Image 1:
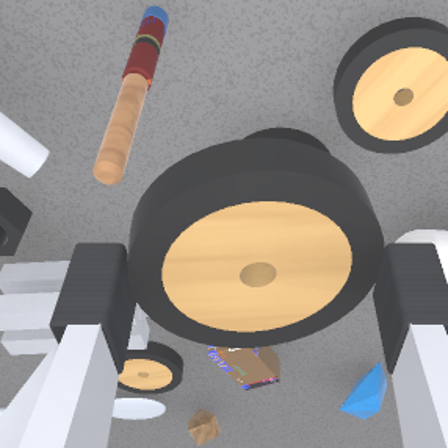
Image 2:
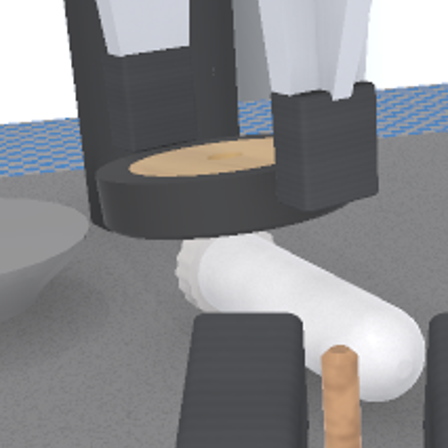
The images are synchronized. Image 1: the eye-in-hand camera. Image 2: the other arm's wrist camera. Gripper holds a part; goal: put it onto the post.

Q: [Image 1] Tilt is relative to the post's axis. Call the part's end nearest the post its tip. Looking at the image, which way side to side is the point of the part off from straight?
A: Left
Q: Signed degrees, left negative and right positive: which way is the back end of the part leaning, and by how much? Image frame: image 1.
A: +6°
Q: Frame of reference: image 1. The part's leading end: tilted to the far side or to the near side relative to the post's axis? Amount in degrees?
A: 2° to the far side
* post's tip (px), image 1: [106, 177]
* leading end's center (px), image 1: [252, 238]
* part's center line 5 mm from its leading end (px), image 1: [255, 258]
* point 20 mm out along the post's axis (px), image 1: [85, 246]
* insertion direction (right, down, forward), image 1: [0.00, -0.74, 0.67]
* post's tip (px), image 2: [339, 349]
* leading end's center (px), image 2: [232, 208]
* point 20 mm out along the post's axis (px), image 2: [334, 229]
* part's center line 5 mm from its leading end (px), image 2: [228, 179]
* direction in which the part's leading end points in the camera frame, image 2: [0.10, 0.93, 0.35]
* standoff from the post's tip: 17 mm
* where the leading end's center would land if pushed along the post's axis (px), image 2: [240, 298]
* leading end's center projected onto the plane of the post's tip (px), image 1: [252, 182]
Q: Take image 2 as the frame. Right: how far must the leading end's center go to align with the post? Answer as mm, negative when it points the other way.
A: 16
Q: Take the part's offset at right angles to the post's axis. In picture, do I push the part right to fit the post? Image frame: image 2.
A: Yes
